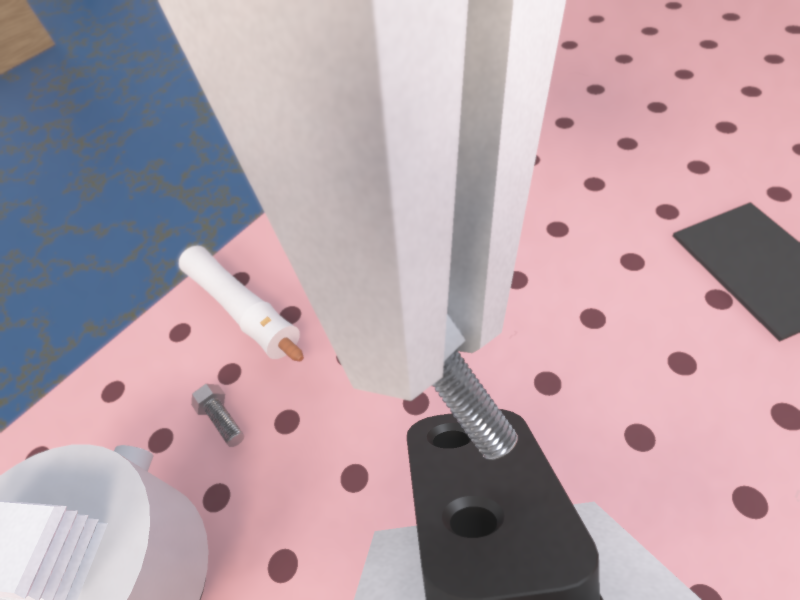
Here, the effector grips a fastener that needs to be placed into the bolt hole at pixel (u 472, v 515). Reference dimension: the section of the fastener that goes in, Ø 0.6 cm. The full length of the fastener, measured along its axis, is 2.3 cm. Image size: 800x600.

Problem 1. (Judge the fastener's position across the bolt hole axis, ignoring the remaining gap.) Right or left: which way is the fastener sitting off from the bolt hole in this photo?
right

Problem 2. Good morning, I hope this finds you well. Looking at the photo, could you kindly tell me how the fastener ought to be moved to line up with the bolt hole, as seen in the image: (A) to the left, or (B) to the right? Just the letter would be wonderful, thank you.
A

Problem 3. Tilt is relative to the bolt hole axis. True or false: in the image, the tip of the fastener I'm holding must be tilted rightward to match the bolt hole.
False

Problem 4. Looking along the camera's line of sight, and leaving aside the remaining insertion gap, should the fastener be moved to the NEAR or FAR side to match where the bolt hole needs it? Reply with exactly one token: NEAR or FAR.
NEAR

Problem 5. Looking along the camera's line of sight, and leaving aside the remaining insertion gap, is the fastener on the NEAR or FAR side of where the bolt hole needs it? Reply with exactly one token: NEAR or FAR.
FAR

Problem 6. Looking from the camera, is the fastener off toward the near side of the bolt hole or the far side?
Far side
